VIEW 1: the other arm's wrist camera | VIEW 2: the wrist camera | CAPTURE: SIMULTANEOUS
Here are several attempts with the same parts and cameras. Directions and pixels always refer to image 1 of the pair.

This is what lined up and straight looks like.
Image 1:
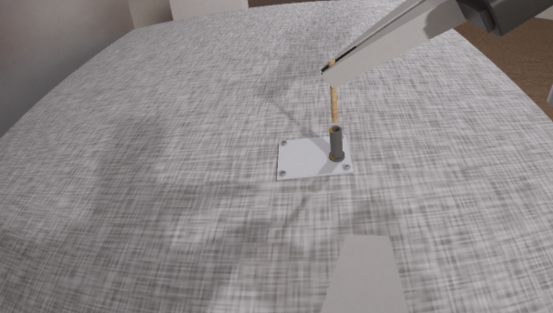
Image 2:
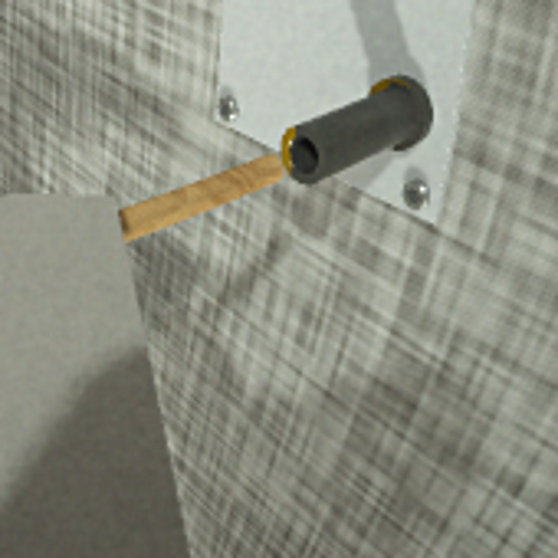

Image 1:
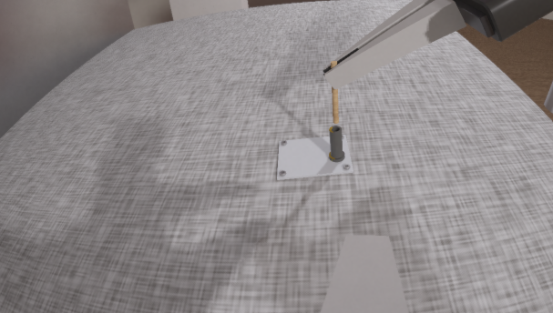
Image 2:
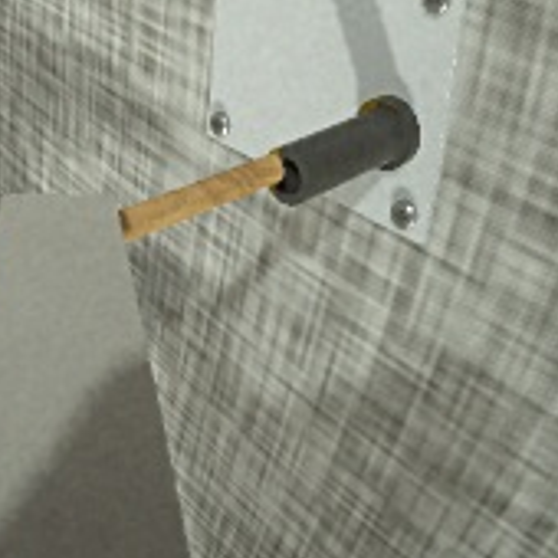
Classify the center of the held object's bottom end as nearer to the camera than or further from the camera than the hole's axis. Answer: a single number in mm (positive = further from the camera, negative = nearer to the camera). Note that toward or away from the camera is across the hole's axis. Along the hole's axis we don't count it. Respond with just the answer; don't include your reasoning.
3.9

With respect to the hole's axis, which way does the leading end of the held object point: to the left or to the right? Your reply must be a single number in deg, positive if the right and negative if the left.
-1

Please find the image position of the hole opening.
(335, 129)

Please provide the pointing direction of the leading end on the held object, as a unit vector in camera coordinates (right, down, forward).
[0.02, 0.80, 0.60]

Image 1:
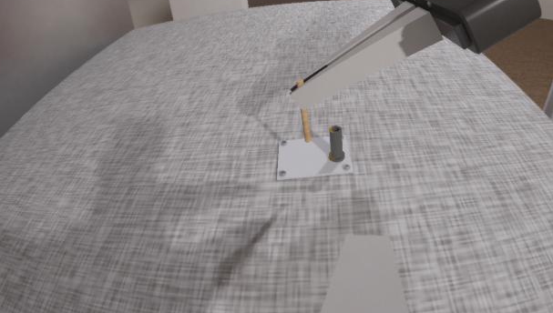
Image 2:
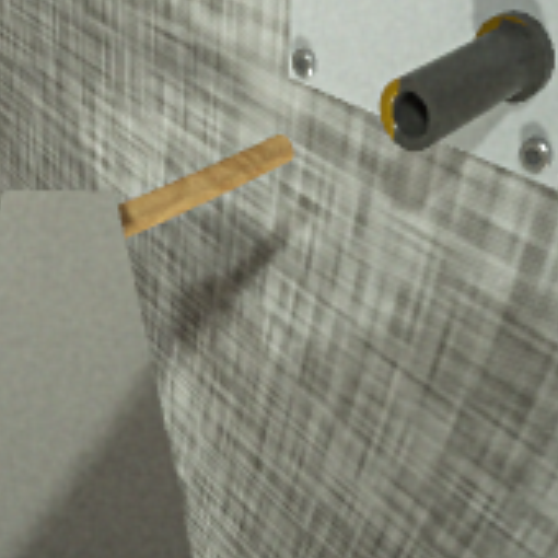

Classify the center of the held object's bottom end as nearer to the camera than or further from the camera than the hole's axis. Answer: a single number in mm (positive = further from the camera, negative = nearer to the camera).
-15.6

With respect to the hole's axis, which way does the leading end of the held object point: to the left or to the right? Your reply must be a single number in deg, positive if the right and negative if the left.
1

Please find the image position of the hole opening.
(335, 129)

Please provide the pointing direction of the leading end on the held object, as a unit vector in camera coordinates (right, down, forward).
[0.04, 0.77, 0.64]
